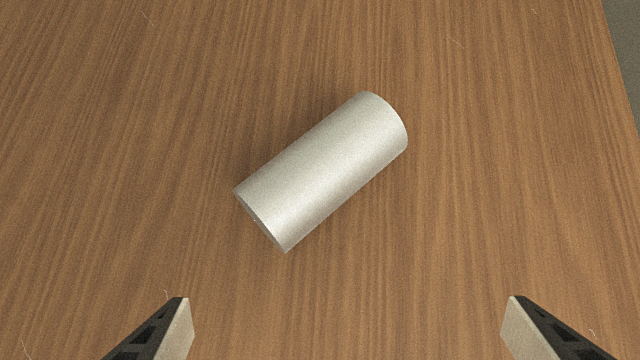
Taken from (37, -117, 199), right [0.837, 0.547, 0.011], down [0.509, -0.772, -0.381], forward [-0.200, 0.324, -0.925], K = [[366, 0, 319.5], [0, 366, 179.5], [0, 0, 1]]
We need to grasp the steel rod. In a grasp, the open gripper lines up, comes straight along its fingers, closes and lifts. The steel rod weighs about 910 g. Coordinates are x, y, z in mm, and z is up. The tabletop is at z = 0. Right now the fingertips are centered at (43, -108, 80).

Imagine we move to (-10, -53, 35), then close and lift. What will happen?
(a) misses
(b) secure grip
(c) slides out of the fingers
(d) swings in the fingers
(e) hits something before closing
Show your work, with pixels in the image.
Open fingertips: (212, 157) and (403, 157)
Their height above the table: 35 mm
Way in: clear.
The fingers overlap it by 16 mm from their tips.
They meet a corner or a slope.
That's too steep for friction to hold.
Answer: c

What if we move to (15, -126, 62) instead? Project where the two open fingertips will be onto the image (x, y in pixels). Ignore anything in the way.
(114, 316) and (386, 315)

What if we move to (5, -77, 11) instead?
(217, 226) and (397, 226)
